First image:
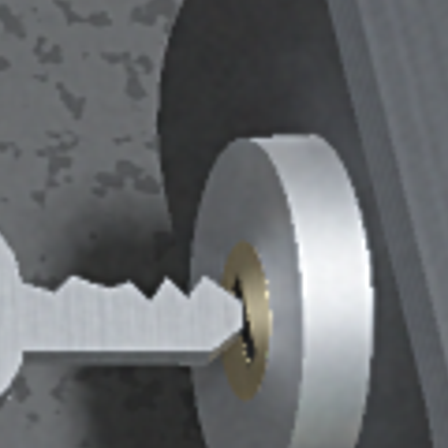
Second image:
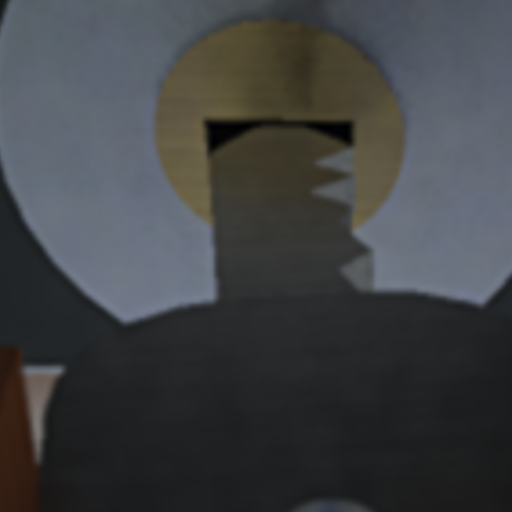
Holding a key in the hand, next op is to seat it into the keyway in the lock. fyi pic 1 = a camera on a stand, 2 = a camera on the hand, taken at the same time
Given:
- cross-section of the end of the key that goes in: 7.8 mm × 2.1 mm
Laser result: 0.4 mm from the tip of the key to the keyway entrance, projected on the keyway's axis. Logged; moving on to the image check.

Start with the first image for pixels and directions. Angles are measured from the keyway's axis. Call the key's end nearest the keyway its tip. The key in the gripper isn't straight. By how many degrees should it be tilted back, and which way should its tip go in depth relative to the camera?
7°, tip away from the camera
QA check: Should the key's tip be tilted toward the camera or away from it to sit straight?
The tip should be tilted 7° away from the camera.
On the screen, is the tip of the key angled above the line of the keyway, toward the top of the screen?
No
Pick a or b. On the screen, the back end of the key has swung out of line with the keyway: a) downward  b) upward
b
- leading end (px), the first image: (240, 320)
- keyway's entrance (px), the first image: (244, 320)
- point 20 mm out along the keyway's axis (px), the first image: (18, 332)
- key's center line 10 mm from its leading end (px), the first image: (124, 319)
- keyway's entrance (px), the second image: (279, 139)
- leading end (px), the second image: (279, 144)
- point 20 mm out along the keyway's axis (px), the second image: (256, 355)
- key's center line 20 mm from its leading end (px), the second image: (303, 334)
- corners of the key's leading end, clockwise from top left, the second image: (256, 127), (299, 125), (301, 161), (259, 163)
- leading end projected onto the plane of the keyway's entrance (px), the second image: (279, 141)
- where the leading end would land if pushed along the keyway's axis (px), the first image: (244, 320)
